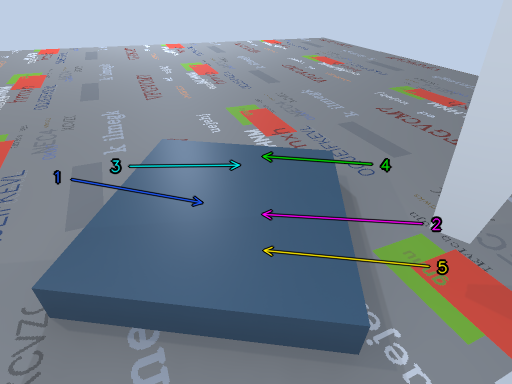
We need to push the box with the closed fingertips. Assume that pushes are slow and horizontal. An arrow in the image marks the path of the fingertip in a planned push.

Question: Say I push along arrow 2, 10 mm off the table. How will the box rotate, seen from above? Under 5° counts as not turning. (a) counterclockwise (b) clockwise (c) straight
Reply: c
